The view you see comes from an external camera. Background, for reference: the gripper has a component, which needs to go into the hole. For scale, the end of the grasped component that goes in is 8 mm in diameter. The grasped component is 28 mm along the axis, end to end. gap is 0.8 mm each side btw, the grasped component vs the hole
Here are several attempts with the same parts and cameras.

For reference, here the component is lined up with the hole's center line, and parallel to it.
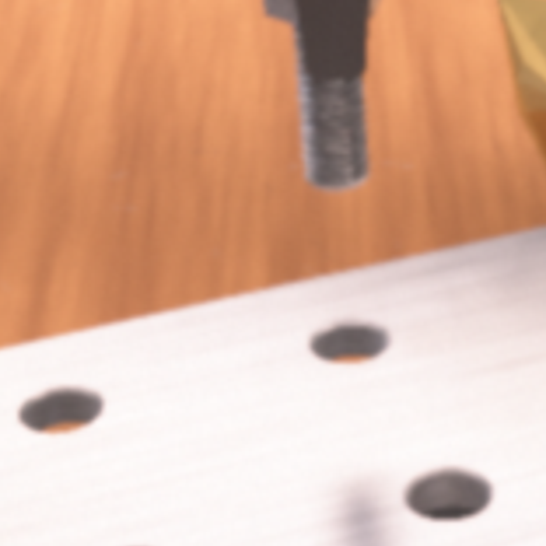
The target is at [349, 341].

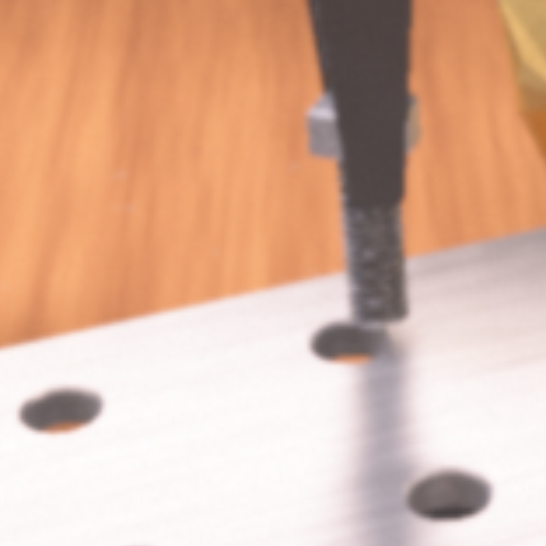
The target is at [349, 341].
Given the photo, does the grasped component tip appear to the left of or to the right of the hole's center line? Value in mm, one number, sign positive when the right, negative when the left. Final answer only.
+3.9

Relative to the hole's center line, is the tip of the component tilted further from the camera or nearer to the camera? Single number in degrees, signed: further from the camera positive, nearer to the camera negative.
-12

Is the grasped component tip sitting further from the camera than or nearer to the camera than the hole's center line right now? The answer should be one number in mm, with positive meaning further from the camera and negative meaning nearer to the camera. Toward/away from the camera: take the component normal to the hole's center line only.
+0.7

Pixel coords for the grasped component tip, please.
[379, 317]

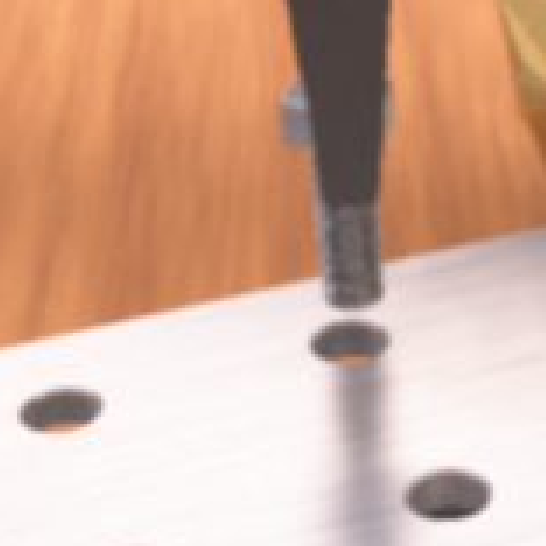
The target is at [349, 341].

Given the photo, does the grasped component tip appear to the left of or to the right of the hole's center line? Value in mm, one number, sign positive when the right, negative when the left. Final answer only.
+0.9

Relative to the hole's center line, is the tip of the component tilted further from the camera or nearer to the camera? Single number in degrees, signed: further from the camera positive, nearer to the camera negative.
-6

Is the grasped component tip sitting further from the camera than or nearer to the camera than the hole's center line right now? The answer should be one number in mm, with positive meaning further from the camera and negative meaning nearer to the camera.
+1.2

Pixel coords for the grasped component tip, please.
[354, 298]

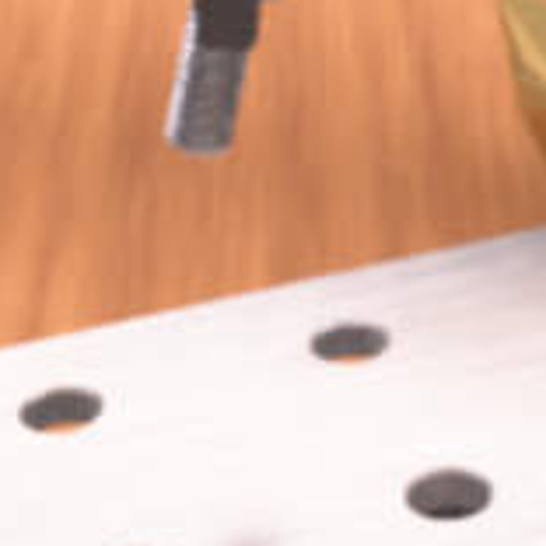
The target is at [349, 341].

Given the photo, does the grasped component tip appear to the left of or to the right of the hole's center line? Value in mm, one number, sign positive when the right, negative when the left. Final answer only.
-16.0

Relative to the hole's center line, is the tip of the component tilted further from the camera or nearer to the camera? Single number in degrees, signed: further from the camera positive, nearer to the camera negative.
+5

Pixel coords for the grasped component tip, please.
[197, 139]

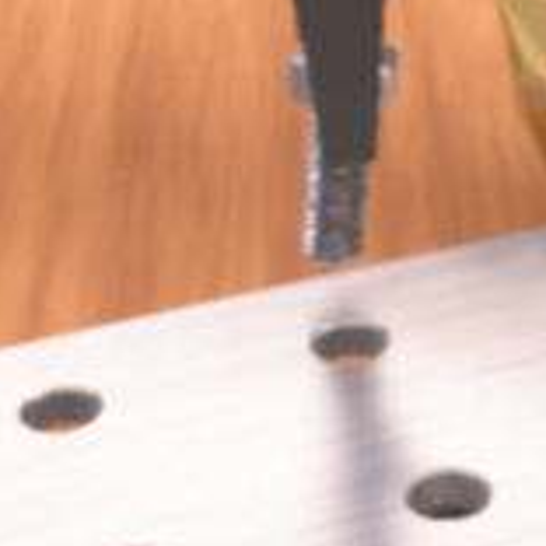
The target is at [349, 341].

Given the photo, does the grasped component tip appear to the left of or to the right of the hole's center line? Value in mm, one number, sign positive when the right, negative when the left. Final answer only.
-1.3

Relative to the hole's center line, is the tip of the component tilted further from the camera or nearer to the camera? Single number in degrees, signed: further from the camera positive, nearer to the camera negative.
-3

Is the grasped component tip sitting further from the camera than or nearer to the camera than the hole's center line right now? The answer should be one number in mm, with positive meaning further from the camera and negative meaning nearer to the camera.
+12.8

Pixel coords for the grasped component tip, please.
[332, 254]

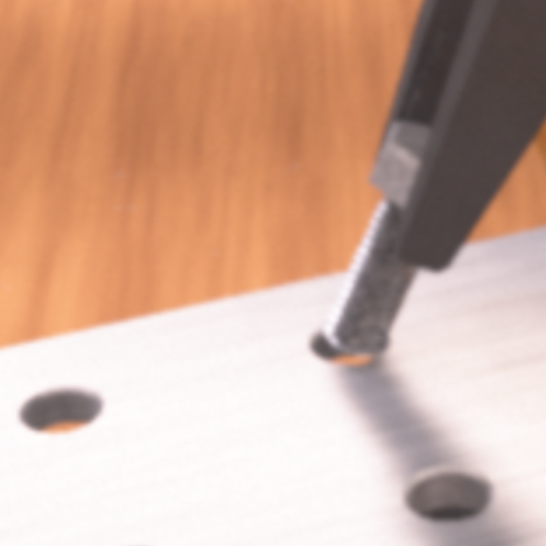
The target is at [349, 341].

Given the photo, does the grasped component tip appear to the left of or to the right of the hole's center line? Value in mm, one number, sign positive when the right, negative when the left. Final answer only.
+0.4

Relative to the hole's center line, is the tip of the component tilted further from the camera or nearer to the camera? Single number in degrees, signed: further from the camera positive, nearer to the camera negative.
-1

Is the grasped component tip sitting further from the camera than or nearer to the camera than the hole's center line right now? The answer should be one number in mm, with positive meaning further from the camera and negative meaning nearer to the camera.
-2.3

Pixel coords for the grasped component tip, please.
[353, 340]

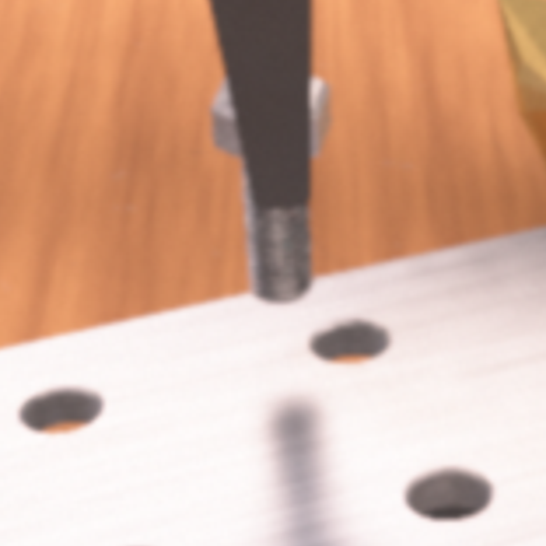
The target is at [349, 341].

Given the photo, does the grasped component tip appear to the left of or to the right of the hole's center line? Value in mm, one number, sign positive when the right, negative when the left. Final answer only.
-7.8

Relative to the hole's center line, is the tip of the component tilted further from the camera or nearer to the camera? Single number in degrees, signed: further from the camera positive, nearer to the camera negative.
+5

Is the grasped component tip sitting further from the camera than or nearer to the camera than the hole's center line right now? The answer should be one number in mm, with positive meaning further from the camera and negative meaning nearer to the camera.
-0.7

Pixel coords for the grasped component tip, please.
[281, 287]

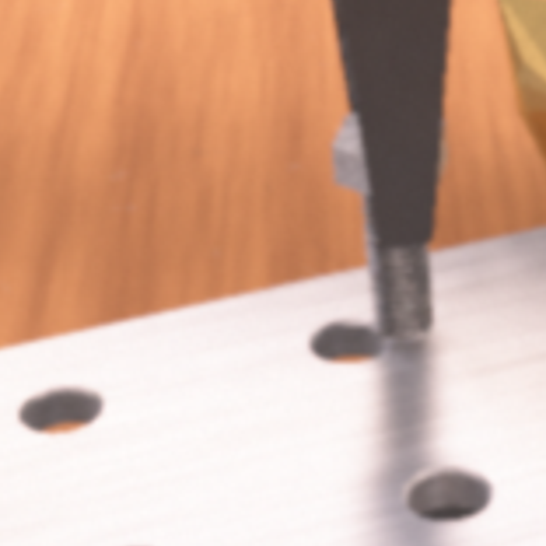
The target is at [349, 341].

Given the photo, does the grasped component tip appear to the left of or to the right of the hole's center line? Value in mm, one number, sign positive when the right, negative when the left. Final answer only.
+6.9

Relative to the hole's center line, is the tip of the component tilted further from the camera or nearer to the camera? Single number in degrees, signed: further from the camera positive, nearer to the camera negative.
0

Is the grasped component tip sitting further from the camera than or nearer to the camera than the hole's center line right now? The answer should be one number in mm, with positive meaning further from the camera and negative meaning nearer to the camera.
+0.7

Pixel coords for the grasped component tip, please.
[403, 326]
